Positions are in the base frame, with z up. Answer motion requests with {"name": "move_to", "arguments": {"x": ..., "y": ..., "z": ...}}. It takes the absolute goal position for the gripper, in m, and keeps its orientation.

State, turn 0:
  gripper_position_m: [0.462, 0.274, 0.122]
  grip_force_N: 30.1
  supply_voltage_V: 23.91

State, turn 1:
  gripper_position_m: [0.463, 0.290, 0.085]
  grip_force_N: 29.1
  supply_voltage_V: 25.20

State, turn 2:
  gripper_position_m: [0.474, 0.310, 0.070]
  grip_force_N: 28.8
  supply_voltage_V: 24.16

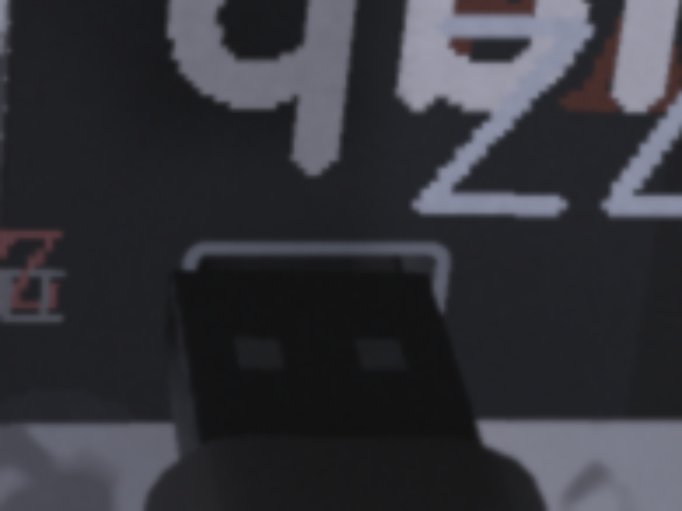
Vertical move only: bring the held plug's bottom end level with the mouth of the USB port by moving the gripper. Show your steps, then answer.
Now at [0.474, 0.310, 0.070]
Move by [0.000, 0.000, -0.008]
x: 0.474 + 0.000 = 0.474
y: 0.310 + 0.000 = 0.310
z: 0.070 - 0.008 = 0.062
=> {"name": "move_to", "arguments": {"x": 0.474, "y": 0.310, "z": 0.062}}
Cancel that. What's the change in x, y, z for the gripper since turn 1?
[0.011, 0.020, -0.015]
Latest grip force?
28.8 N
